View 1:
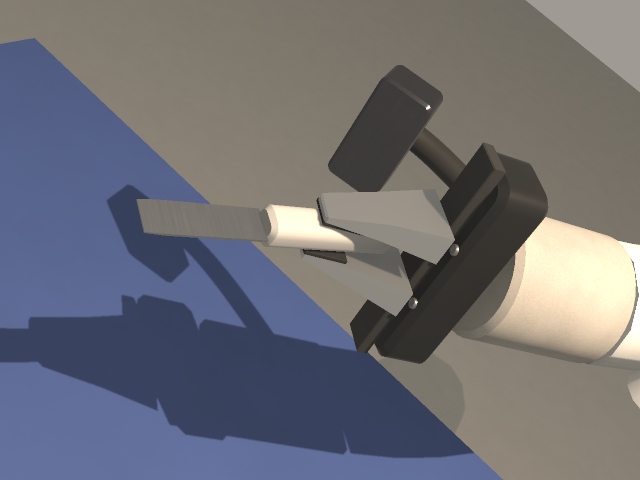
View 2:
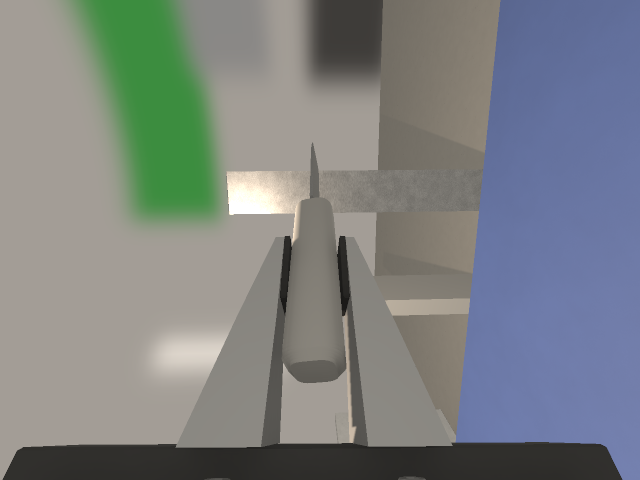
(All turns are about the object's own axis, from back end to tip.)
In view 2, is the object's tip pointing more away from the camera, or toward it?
Away
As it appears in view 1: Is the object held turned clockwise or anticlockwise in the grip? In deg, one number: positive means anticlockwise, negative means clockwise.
-11
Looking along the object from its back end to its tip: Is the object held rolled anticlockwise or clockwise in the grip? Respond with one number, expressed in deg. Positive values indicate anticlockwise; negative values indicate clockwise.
11
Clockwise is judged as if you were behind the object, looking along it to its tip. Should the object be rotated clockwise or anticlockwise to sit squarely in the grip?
Clockwise
